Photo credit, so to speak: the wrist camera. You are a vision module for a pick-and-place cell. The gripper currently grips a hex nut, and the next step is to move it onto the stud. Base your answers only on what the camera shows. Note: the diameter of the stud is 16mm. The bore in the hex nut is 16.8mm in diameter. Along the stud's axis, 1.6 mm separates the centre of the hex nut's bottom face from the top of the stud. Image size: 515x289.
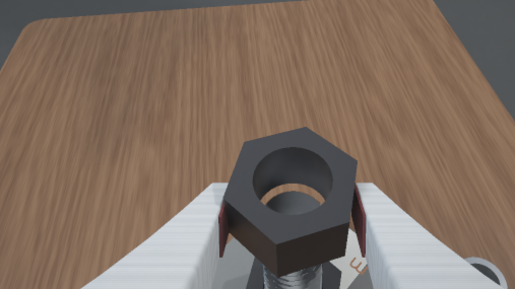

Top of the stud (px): (292, 218)
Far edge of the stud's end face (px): (292, 191)
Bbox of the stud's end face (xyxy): [261, 191, 324, 248]
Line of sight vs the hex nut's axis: 31.5°
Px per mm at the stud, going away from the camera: 3.9
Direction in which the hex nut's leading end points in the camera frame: [0.00, 0.77, 0.64]
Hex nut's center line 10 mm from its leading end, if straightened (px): (292, 188)
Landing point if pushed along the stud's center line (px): (292, 218)
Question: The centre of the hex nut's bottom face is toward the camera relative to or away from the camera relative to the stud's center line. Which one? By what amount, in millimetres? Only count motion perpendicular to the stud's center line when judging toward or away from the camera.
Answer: 0.0 mm
